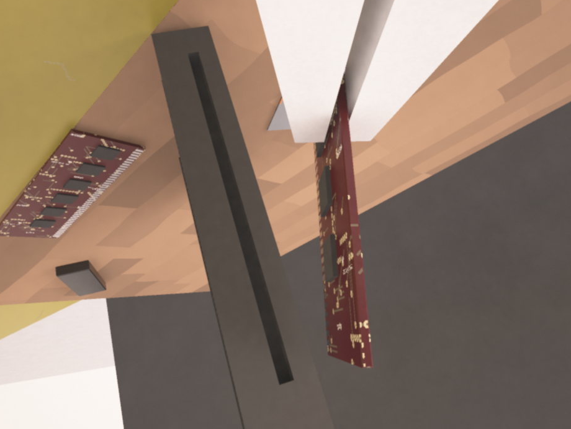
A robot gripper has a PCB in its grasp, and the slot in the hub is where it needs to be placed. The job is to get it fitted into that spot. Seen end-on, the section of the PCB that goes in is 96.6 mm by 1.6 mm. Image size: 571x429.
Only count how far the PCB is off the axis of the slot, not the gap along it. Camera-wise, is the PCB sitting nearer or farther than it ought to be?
farther
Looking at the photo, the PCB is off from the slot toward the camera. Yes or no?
No
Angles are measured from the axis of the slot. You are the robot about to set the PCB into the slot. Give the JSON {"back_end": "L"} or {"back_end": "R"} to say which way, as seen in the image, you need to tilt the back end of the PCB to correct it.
{"back_end": "R"}
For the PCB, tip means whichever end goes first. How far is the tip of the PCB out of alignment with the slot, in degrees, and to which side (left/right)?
2 degrees, right
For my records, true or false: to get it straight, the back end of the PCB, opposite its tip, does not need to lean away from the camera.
False
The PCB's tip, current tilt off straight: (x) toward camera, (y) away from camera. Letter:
y
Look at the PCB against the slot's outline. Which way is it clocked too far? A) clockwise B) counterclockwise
A
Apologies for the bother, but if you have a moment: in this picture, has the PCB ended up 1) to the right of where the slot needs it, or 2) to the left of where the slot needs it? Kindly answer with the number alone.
1
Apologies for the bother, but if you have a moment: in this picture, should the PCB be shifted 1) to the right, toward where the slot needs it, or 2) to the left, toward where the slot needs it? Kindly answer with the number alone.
2
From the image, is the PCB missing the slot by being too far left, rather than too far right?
No
